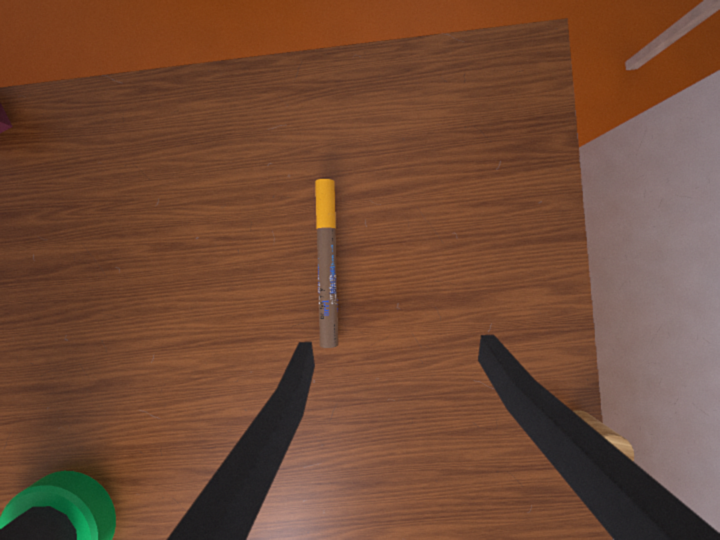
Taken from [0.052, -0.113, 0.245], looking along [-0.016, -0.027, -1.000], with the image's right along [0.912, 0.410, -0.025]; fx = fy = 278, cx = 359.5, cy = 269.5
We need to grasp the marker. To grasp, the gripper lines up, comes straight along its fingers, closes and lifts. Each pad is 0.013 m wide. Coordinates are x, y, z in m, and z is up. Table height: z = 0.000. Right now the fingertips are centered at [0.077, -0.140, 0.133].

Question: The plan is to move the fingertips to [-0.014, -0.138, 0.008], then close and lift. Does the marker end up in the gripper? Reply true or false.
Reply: false
